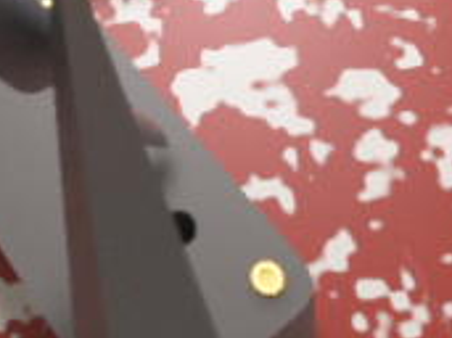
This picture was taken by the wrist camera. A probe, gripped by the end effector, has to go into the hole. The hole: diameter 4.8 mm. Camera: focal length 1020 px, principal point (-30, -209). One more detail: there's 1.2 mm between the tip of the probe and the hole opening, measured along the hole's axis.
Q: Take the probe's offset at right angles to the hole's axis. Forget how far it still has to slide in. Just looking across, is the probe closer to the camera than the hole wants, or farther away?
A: farther away
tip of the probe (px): (167, 145)
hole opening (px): (179, 227)
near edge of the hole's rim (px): (185, 244)
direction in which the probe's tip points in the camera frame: [0.54, 0.53, 0.65]
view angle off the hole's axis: 16°
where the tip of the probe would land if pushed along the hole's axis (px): (168, 148)
